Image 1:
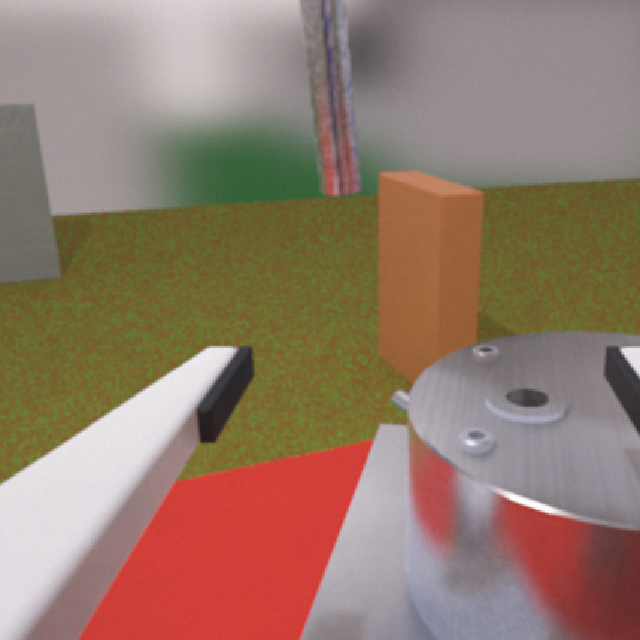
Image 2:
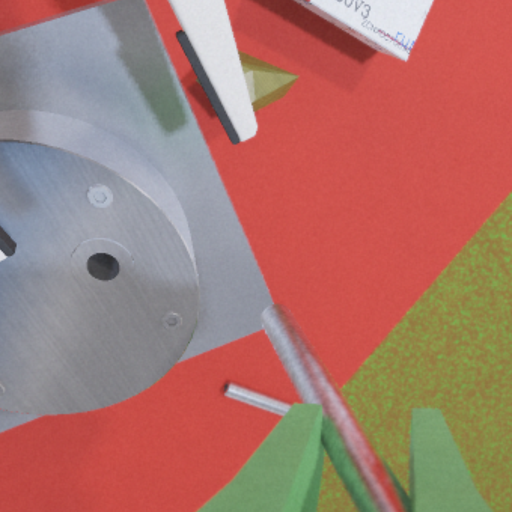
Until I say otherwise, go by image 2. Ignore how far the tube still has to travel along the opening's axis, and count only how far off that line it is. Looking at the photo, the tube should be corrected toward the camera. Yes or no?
Yes
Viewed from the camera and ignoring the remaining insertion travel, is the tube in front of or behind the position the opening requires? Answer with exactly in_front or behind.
behind
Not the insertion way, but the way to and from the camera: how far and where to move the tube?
2 mm closer to the camera
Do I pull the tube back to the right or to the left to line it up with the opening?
left
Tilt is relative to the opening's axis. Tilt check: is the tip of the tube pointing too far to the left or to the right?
left
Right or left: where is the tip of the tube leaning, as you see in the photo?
left
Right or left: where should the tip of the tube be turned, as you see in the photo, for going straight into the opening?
right
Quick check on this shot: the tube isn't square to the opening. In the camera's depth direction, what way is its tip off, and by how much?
Away from the camera, 5°
